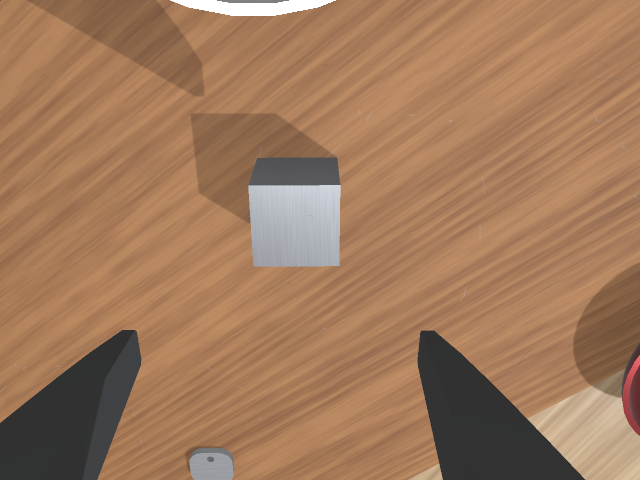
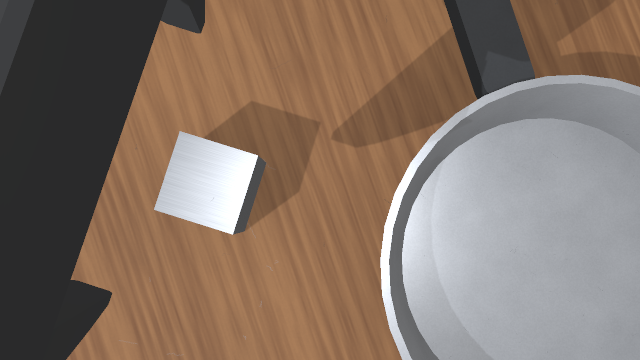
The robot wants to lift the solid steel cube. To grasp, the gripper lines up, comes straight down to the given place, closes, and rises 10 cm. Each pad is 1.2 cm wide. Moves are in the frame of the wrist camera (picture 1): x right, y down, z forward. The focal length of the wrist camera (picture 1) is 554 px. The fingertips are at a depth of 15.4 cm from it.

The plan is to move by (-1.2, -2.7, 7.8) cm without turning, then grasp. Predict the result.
It's held firmly, and lifts cleanly.
